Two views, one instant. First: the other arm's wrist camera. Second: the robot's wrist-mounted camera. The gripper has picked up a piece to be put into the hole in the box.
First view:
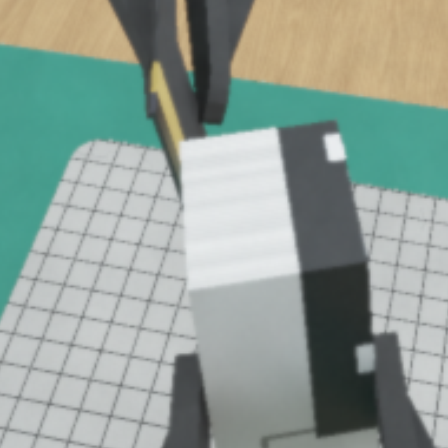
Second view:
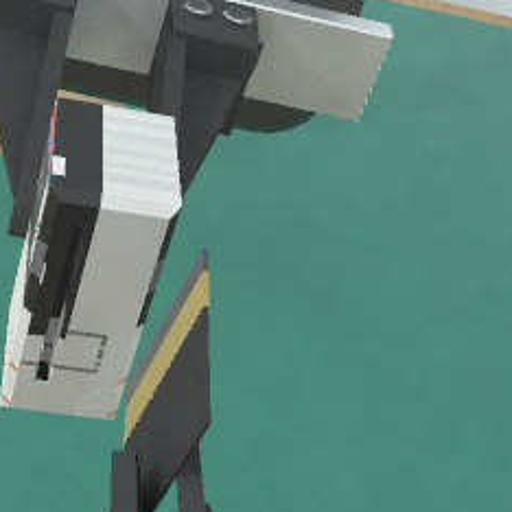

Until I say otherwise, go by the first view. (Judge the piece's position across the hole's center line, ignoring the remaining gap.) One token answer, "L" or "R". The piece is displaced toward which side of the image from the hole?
L

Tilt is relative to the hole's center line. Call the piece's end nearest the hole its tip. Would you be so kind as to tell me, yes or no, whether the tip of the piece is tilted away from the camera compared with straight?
No

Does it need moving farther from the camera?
Yes.

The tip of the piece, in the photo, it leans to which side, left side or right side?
left
